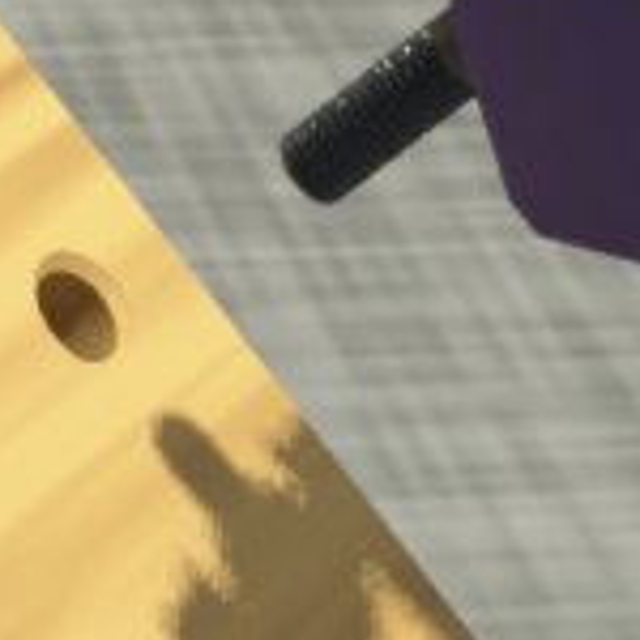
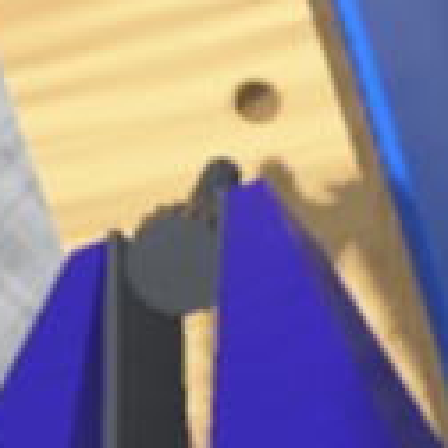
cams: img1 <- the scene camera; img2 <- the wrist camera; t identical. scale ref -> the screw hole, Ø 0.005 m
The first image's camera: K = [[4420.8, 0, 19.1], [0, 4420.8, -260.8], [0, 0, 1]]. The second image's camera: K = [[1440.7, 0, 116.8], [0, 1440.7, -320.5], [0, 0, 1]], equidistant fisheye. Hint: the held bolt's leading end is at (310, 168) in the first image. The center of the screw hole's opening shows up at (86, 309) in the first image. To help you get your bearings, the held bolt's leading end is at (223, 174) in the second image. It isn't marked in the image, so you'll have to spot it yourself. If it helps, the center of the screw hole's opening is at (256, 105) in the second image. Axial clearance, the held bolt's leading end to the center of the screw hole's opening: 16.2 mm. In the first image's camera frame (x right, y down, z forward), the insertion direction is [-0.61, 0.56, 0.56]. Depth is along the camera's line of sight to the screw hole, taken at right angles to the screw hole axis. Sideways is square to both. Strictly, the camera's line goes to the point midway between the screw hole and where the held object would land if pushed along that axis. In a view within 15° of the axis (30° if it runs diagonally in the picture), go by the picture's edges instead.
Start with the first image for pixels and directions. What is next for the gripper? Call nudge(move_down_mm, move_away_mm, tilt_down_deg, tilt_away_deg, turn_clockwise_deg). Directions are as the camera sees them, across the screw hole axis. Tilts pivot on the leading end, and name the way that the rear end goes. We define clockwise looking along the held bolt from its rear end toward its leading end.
nudge(-1.2, 1.2, 0, 0, 0)
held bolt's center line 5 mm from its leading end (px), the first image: (382, 113)
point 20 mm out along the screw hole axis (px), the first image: (360, 95)
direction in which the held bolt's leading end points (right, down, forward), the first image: [-0.61, 0.56, 0.56]
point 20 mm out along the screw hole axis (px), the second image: (224, 175)
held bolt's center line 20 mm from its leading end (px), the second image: (181, 262)
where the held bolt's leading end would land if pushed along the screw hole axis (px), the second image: (249, 118)
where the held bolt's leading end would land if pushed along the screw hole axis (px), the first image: (90, 339)
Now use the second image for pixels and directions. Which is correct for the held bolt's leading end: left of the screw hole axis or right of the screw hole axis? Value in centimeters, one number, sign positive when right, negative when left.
-0.01
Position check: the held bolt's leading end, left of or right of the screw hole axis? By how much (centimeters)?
left, 0.01 cm
